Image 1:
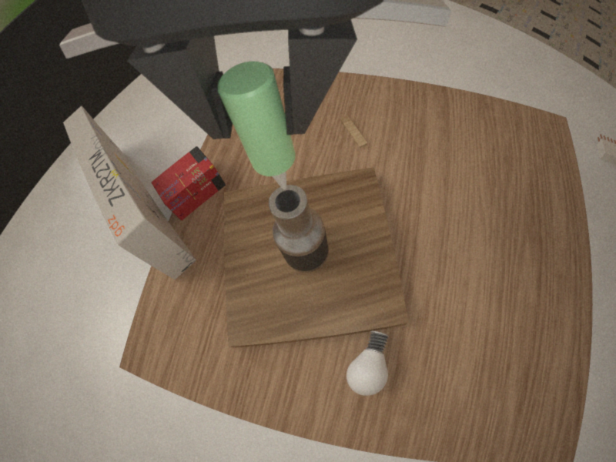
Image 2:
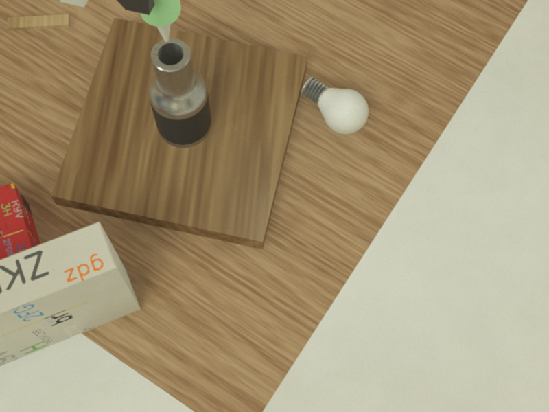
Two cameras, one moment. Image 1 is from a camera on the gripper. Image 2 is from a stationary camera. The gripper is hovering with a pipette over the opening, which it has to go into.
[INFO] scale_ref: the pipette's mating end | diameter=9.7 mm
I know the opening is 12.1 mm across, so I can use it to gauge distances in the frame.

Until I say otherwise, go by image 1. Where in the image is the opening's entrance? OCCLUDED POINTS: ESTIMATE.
[287, 201]
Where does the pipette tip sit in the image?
[284, 187]
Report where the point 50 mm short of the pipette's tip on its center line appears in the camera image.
[255, 109]
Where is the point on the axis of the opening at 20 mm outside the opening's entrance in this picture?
[279, 178]
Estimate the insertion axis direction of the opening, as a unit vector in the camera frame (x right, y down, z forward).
[0.12, 0.40, 0.91]
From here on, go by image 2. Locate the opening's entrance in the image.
[170, 54]
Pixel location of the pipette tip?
[166, 39]
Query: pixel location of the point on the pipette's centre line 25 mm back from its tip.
[159, 6]
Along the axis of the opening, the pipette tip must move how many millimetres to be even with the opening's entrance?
11 mm
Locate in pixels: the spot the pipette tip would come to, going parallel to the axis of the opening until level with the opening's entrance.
[169, 52]
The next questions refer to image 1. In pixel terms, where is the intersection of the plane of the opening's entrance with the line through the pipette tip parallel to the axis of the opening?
[288, 199]
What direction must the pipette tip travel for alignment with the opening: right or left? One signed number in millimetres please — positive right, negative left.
-1
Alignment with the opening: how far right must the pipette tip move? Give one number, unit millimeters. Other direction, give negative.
-1
